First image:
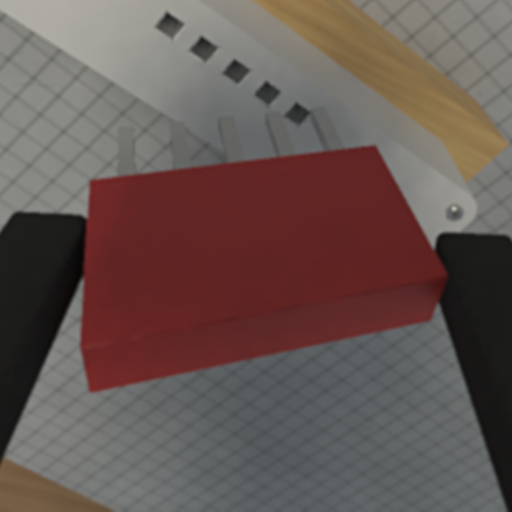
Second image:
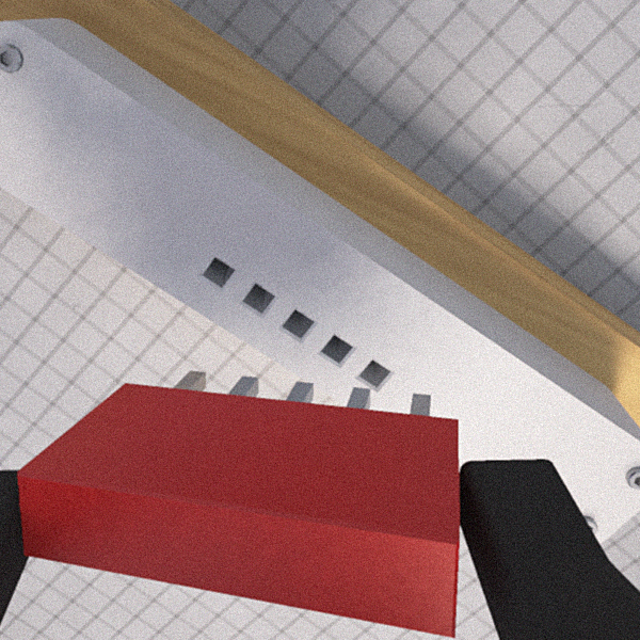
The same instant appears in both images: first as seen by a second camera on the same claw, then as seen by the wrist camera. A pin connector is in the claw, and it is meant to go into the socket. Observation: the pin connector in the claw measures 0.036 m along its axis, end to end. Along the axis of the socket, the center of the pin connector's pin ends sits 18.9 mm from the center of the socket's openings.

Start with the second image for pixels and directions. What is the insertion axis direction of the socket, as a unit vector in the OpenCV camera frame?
[0.06, -0.32, 0.95]
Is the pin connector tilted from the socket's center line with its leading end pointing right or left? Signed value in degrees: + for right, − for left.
12
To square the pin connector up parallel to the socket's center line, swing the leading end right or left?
Left
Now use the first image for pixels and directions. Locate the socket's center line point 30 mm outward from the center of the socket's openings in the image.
[230, 165]
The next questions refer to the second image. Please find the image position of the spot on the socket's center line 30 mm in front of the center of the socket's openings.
[294, 435]
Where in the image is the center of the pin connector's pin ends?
[304, 390]
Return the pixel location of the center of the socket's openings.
[298, 325]
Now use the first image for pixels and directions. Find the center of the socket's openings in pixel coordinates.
[236, 73]
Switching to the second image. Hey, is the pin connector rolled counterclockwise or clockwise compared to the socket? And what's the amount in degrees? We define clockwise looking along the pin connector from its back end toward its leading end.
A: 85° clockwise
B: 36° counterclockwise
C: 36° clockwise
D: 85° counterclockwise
B
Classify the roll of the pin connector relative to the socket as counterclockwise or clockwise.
Counterclockwise
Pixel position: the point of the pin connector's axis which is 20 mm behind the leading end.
[266, 460]
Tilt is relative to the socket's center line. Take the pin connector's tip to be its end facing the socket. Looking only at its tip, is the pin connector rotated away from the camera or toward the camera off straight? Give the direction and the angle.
Away from the camera, 9°
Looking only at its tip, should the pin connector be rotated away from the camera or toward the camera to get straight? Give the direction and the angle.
Toward the camera, 9°
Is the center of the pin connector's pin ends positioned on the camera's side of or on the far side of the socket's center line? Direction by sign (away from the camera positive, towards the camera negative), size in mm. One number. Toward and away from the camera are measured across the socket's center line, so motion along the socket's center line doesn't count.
0.5
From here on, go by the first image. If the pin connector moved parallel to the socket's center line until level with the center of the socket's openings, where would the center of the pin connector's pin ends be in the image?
[230, 70]
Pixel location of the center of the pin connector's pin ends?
[225, 121]
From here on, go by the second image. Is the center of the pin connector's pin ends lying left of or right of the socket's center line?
Right
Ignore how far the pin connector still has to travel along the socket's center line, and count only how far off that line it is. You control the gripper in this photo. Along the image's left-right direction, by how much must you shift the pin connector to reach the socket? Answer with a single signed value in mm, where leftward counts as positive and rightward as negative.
+1.2 mm
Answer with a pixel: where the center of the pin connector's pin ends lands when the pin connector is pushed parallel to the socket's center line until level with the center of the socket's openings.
[305, 328]
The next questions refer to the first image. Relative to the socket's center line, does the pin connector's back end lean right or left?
Right
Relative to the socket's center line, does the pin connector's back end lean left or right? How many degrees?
12° right
